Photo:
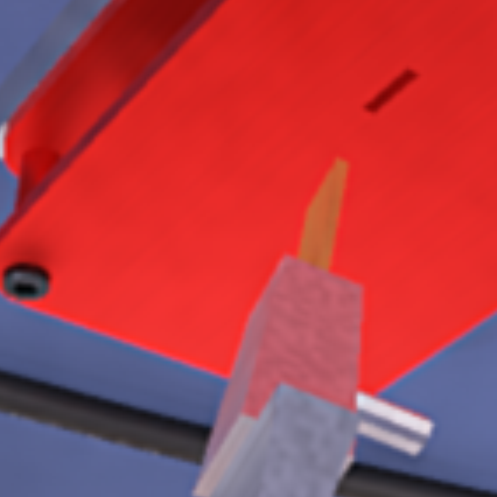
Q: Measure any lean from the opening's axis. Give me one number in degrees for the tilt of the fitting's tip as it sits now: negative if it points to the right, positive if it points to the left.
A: -6°
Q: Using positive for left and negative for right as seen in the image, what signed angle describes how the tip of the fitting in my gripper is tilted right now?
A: -6°
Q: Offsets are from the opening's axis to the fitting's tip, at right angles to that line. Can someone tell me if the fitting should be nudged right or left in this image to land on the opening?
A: It should be nudged right.
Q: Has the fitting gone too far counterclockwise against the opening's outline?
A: Yes
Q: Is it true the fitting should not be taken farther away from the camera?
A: Yes
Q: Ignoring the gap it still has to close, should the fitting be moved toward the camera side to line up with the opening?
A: Yes
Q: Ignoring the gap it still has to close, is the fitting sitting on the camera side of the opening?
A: No
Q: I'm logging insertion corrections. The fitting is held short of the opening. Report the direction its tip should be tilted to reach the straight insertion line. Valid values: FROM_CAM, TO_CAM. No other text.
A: TO_CAM
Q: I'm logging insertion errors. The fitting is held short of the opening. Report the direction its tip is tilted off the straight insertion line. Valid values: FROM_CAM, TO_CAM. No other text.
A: FROM_CAM
